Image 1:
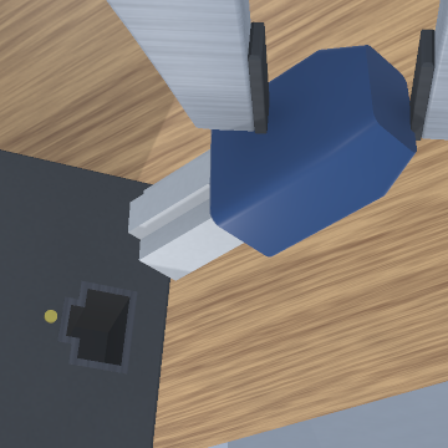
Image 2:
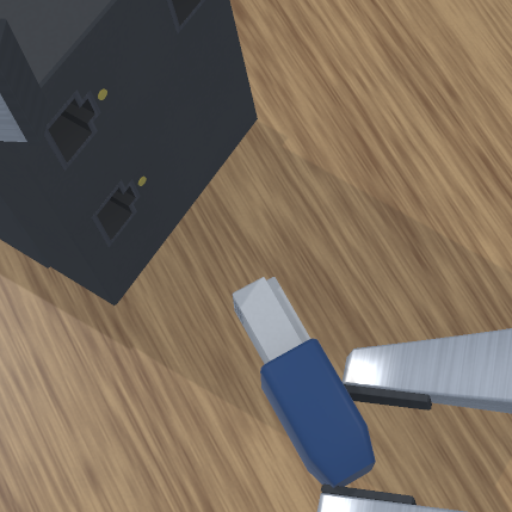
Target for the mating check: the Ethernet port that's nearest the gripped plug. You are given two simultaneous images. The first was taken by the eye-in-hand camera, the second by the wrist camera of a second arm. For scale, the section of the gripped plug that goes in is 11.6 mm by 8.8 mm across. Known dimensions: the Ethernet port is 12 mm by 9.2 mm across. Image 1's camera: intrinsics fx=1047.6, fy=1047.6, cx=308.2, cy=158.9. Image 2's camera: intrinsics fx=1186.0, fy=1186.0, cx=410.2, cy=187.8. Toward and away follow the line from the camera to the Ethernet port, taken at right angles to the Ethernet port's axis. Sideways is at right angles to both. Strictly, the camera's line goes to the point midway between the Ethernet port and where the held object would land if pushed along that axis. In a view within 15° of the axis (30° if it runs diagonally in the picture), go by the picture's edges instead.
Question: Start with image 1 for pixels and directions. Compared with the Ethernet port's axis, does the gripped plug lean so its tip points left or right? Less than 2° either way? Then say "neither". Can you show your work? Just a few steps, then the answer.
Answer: Tip at (158, 235)
30 mm back along its center line: (330, 134)
If it were straight, that would be at (230, 114)
The difference has a component of 99.0 px right
At about 8.52 px/mm, that's 99.0 / 8.52 = 11.6 mm
Its rear end leans asin(11.6 / 30) = 23° that way, so its tip points left
Answer: Left

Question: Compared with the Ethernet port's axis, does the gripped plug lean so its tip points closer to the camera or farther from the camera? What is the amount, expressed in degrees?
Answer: Closer, 18°

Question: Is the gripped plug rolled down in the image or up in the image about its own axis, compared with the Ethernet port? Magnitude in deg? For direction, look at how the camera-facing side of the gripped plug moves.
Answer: Up, 1°

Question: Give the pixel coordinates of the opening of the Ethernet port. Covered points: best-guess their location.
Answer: (104, 326)

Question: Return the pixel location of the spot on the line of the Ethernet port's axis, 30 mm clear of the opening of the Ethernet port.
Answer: (155, 240)

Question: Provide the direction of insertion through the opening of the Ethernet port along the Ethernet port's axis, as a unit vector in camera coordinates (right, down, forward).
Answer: [-0.38, 0.51, 0.77]

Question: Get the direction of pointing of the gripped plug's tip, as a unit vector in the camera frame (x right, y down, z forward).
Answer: [-0.76, 0.45, 0.47]

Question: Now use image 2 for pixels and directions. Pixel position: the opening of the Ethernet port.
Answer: (114, 214)

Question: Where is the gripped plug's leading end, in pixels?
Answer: (248, 293)

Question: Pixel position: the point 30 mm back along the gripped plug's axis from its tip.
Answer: (327, 432)

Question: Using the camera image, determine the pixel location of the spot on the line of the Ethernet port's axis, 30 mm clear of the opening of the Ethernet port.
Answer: (242, 289)

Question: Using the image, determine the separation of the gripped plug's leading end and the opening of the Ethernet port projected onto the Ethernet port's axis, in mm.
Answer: 31.4 mm

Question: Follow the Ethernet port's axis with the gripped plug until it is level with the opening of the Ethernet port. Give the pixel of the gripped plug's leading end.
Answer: (114, 214)

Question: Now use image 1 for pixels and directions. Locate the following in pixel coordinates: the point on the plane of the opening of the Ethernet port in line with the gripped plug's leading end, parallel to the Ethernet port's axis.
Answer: (104, 326)
